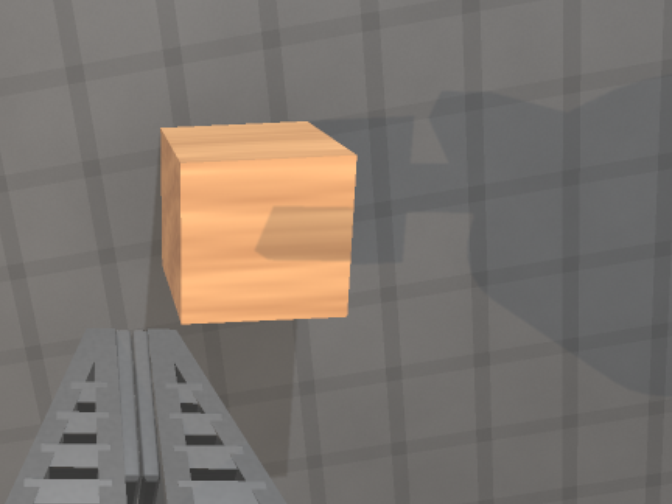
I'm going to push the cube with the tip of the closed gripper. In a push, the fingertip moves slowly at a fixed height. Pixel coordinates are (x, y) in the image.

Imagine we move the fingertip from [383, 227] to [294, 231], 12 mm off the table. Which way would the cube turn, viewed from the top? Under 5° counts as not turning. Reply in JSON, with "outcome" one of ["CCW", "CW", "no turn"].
{"outcome": "CW"}
